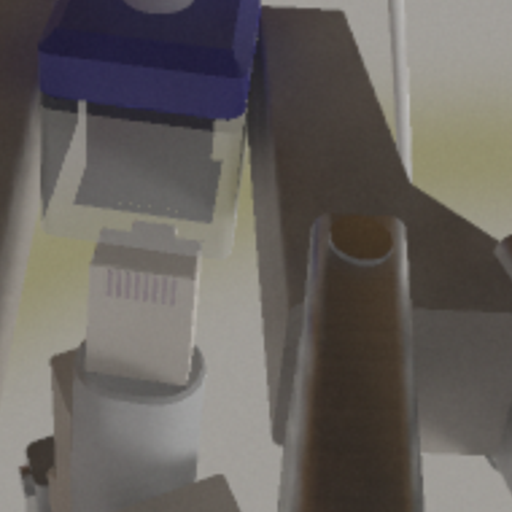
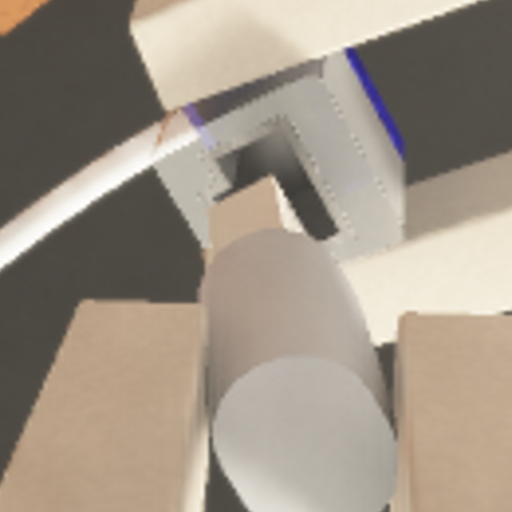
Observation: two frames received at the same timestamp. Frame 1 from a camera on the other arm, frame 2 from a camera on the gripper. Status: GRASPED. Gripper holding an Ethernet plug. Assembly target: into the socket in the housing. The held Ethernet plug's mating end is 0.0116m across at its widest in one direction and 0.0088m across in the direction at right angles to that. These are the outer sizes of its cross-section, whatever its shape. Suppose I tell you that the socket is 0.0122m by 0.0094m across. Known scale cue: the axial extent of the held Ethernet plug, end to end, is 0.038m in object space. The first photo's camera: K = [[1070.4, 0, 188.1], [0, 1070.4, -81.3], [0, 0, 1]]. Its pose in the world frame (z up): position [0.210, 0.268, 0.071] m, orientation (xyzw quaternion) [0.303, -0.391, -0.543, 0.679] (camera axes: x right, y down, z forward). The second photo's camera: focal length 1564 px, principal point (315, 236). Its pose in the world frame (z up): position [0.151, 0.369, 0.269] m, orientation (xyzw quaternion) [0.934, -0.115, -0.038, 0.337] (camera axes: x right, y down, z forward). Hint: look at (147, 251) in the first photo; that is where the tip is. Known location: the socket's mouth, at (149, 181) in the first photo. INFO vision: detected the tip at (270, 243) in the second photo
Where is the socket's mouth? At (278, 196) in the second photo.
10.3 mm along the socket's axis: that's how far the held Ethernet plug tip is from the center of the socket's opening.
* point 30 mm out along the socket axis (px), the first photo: (141, 368)
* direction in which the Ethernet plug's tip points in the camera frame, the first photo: [0.07, -0.93, -0.35]
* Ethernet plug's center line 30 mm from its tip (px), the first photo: (134, 457)
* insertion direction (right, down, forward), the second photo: [0.05, -0.43, 0.90]
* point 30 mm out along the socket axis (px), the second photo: (249, 351)
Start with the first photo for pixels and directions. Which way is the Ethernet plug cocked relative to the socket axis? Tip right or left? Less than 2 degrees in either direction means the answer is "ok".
ok
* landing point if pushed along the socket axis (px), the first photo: (150, 181)
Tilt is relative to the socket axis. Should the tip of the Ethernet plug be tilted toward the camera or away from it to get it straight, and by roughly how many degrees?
Toward the camera, 9°
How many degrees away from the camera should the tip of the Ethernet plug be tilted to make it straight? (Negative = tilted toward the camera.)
-9°
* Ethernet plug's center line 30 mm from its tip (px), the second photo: (298, 395)
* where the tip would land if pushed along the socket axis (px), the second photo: (278, 196)
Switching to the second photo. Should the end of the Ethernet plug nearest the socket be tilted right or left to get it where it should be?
right
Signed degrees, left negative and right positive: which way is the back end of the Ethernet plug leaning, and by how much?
+8°
